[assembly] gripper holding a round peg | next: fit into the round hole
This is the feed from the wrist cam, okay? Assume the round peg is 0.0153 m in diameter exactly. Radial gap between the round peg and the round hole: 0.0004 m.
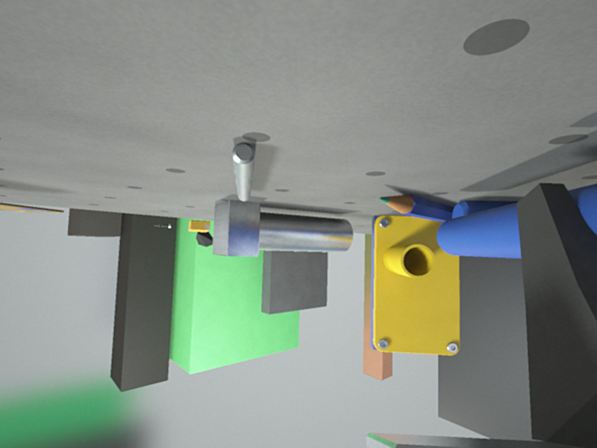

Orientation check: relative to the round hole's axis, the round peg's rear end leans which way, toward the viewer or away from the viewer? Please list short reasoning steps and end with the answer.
If it were straight, the round peg would be seen about 24° from end-on
It's seen about 21° from end-on
Its rear end leans 24 - 21 = 3° toward the viewer, so its tip points away from the viewer
Answer: Toward
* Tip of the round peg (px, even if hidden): (454, 236)
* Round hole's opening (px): (417, 261)
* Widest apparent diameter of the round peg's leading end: 30 px
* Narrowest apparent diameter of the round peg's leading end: 28 px
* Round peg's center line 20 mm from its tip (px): (477, 234)
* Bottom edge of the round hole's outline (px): (418, 276)
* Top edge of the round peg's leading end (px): (454, 222)
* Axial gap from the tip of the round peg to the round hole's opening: 43.7 mm
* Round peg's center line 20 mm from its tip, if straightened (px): (480, 235)
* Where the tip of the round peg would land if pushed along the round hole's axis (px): (418, 239)
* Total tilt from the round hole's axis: 3°
